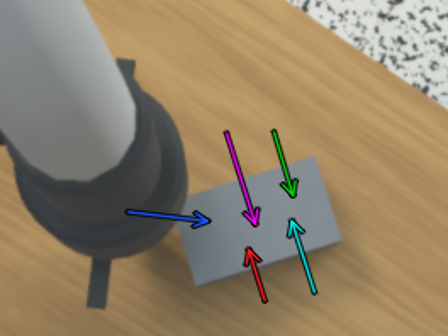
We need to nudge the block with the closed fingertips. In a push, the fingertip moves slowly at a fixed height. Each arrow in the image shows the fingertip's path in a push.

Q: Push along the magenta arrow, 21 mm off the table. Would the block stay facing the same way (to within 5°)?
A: Yes.
